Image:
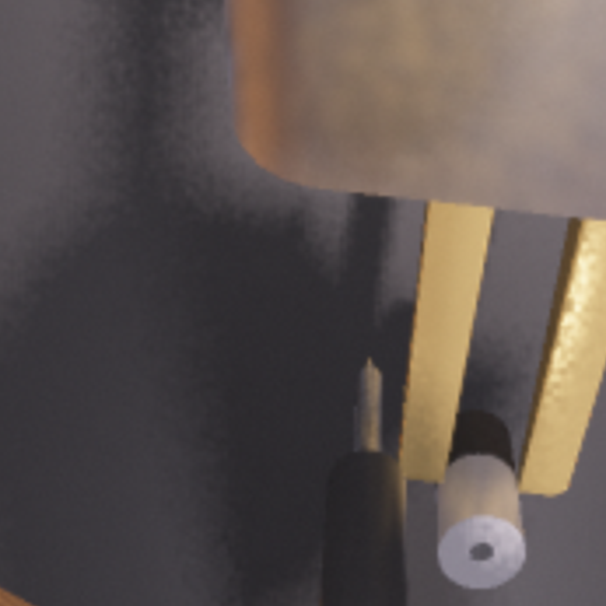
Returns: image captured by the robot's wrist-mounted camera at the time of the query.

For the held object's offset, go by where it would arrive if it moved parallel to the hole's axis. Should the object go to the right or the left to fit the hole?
It should go to the right.
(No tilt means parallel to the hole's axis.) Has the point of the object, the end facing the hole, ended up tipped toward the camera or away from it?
Toward the camera
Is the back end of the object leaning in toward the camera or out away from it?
away
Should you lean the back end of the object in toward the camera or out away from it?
toward
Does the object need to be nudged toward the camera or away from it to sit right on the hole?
Away from it
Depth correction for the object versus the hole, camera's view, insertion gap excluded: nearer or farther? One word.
farther
